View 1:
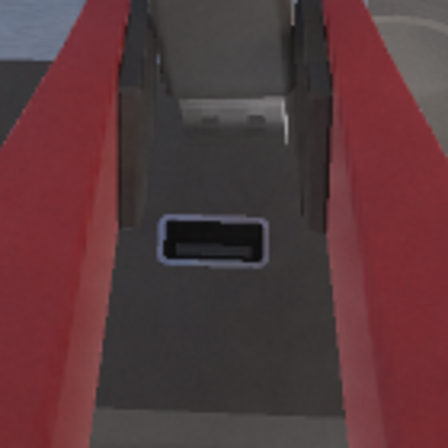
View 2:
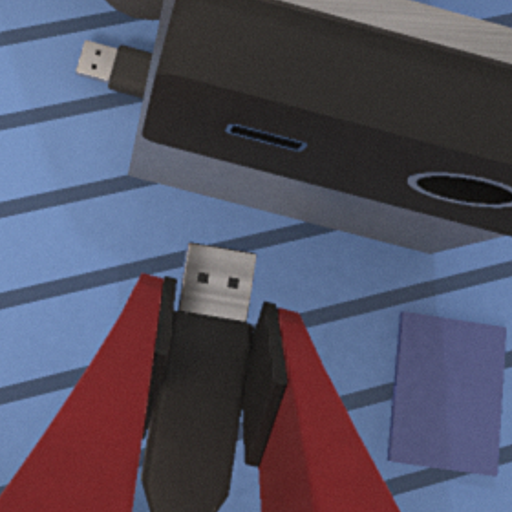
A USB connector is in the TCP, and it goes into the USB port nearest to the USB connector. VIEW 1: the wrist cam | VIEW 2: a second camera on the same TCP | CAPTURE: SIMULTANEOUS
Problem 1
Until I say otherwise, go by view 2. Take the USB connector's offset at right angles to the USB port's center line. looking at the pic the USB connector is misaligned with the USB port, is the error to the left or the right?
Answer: to the left
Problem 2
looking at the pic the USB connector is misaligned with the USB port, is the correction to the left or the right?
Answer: to the right
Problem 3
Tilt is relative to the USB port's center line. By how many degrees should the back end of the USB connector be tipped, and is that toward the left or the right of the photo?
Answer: 4°, toward the left.
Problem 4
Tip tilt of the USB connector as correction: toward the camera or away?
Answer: As correction, the tip should be tilted 4° away from the camera.
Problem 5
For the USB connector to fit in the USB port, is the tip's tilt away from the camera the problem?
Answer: No
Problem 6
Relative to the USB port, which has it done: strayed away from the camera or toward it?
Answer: away
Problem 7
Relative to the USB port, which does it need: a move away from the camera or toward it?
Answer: toward
